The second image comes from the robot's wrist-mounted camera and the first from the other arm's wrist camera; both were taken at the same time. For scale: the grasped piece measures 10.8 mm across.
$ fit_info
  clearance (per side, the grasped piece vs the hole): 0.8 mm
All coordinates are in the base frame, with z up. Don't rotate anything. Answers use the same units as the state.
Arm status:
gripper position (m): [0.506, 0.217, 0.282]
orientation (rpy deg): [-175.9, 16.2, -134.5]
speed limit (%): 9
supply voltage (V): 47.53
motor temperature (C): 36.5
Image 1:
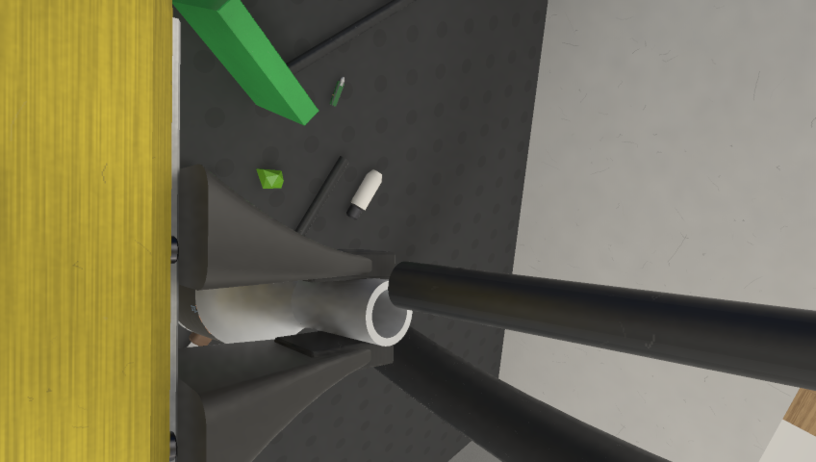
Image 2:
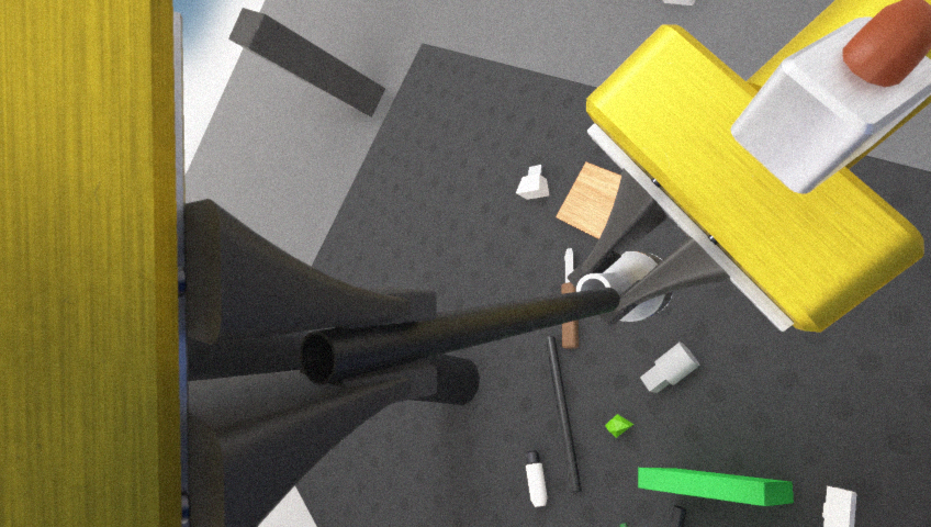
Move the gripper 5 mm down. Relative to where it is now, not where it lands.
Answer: [0.000, 0.000, -0.005]
